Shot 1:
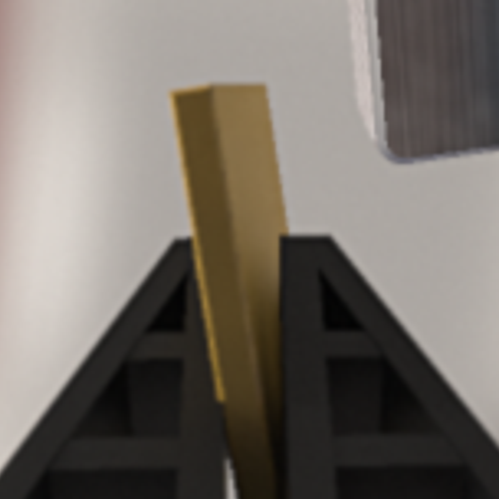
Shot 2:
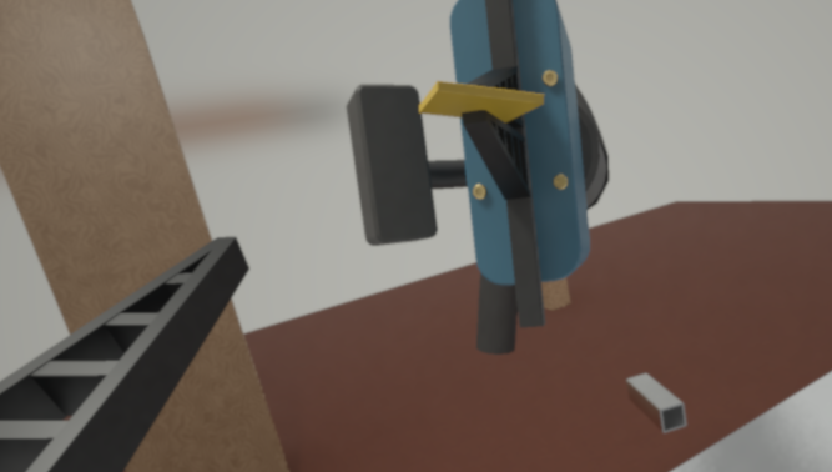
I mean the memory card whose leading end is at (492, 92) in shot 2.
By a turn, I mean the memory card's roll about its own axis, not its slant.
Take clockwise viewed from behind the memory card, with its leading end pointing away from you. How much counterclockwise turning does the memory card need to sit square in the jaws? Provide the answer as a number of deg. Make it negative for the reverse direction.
-8
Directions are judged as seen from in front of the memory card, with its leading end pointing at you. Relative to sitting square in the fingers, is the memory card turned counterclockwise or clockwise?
clockwise
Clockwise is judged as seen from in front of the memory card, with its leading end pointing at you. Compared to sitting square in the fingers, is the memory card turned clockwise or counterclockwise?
clockwise
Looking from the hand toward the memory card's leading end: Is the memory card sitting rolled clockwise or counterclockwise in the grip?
counterclockwise
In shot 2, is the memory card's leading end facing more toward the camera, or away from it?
toward
